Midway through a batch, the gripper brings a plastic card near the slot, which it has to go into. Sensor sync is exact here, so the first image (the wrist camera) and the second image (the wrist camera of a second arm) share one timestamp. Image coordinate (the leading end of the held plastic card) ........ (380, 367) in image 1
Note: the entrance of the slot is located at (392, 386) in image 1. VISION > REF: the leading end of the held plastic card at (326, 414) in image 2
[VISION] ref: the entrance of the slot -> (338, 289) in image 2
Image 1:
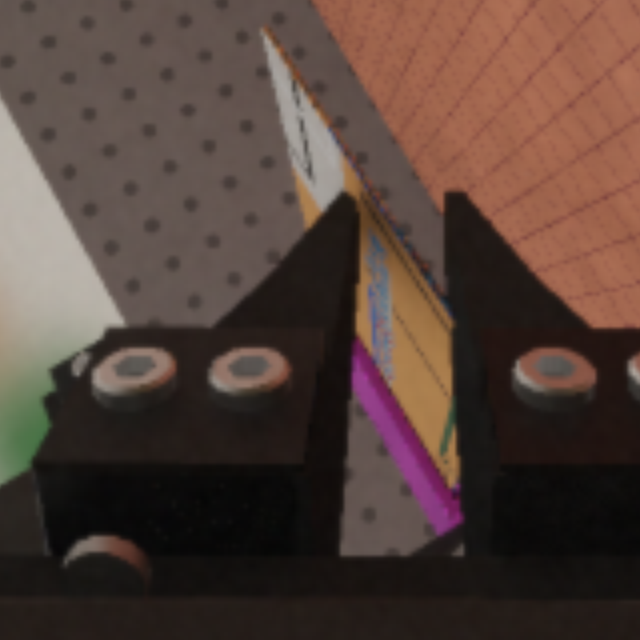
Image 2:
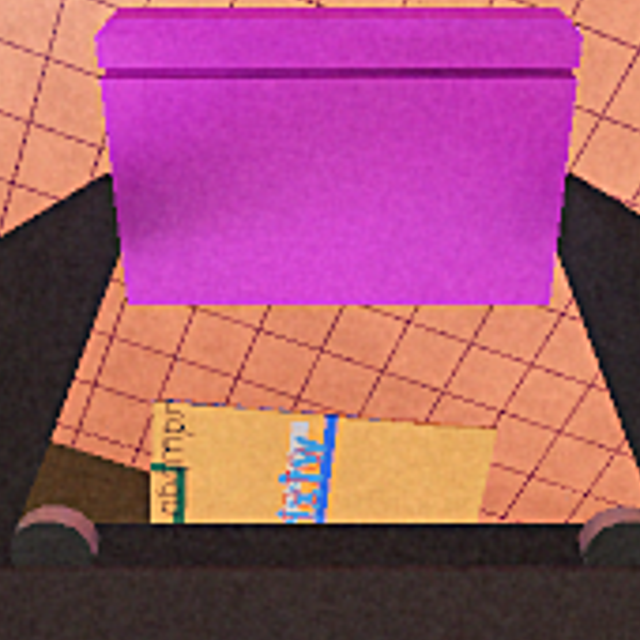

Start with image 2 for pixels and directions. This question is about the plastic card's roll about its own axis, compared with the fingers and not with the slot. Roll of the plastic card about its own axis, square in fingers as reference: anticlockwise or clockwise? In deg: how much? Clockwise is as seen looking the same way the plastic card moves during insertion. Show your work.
Across its leading end, its midline runs from (162, 400) to (488, 427)
Square in the fingers, that would run from (169, 469) to (455, 368)
So it's rolled about 31° anticlockwise
So: Anticlockwise, 31°
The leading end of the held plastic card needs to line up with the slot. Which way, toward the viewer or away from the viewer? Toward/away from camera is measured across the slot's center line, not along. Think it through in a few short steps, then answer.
Image 2: leading end at (326, 414), slot at (338, 289)
Image 1: leading end at (380, 367), slot at (392, 386)
Let g be the gap along the axis, d the offset away from image 2's camera, and s the offset to the right in image 2
s ≈ -2.0 mm
In image 2 it looks 19.0 mm out along the axis: 0.81 g - 0.59 d - 0.01 s = 19.0
In image 1 it looks -1.8 mm across the axis (right is positive): 0.92 d - 0.38 s = -1.8
Solving: g = 21.4 mm, d = -2.8 mm
So: Away
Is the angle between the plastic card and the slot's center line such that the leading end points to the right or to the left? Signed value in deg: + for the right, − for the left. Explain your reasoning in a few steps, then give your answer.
Leading end at (326, 414)
20 mm back along its center line: (314, 507)
If it were straight, that would be at (326, 506)
The difference has a component of 12.0 px to the left
At about 6.04 px/mm, that's 12.0 / 6.04 = 2.0 mm
Its tail end leans asin(2.0 / 20) = 6° that way, so its leading end points to the right
So: 6
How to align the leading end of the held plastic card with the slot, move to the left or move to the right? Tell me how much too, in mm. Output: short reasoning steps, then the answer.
Leading end at (326, 414), slot at (338, 289)
Gap along the axis ≈ 21.5 mm
Pushed straight in, it lands at (325, 301)
Its miss has a component of 13.6 px to the left
Scale that way ≈ 6.79 px/mm
Offset = 13.6 / 6.79 = 2.0 mm
So: Right, 2.0 mm
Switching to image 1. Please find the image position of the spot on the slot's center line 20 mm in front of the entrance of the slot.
(388, 355)
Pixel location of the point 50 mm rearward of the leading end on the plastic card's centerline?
(376, 287)
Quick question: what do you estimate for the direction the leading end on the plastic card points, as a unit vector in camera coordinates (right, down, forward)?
[0.00, 0.45, 0.89]
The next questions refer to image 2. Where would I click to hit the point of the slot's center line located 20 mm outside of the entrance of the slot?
(338, 393)
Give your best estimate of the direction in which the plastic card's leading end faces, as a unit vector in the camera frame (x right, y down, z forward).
[0.10, -0.91, -0.40]
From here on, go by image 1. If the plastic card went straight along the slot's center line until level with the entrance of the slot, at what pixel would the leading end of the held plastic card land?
(386, 400)
